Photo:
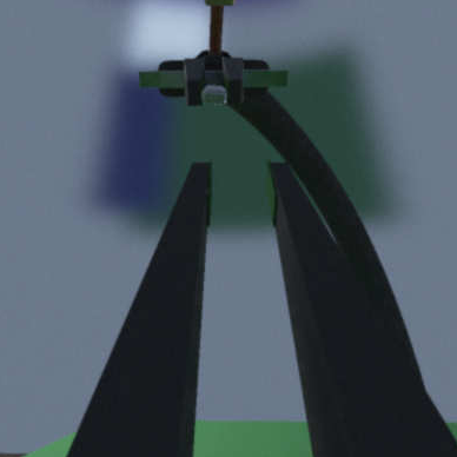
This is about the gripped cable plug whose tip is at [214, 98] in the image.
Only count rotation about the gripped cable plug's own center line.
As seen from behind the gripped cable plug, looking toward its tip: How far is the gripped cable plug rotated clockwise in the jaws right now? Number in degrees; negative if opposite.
-6

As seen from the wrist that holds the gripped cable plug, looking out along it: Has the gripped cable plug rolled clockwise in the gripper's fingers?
No
